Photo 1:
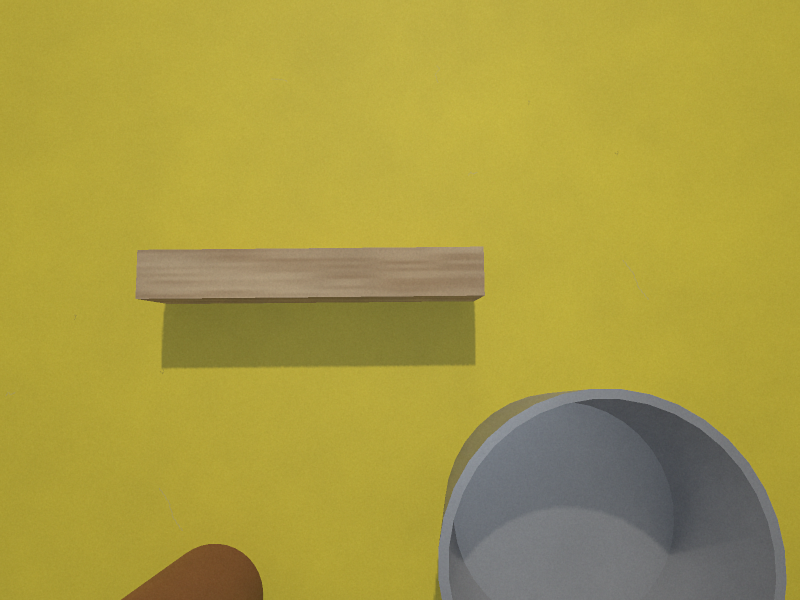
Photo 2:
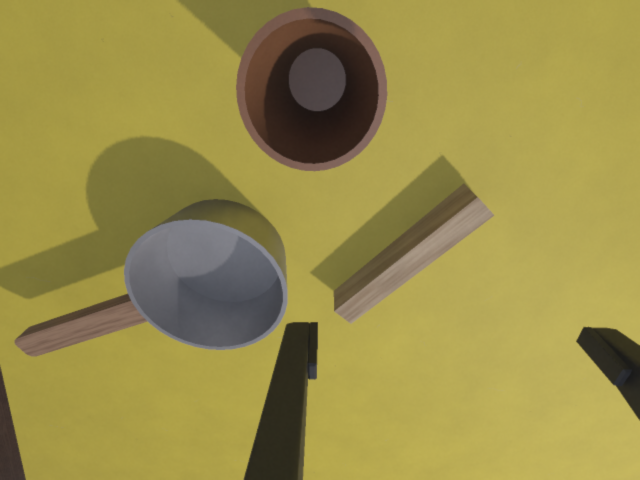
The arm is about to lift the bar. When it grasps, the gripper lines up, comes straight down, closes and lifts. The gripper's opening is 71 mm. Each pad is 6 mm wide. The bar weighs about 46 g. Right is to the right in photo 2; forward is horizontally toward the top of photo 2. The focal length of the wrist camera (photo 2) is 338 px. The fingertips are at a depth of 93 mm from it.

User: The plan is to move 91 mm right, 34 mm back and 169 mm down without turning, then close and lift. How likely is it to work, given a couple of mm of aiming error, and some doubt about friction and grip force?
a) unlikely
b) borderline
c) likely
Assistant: a

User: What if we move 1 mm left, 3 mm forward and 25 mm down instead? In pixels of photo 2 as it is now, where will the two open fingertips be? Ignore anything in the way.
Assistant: (317, 267) and (529, 271)

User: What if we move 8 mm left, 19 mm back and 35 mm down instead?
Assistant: (299, 299) and (480, 302)

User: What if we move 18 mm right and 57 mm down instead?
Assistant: (363, 231) and (533, 234)

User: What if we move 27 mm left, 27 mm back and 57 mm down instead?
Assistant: (262, 282) and (415, 284)

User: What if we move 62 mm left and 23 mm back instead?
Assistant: (120, 380) and (348, 384)

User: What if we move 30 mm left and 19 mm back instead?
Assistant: (218, 373) and (452, 378)

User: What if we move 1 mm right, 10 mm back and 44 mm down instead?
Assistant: (323, 269) and (500, 272)

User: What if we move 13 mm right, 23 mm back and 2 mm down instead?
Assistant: (359, 379) and (589, 384)
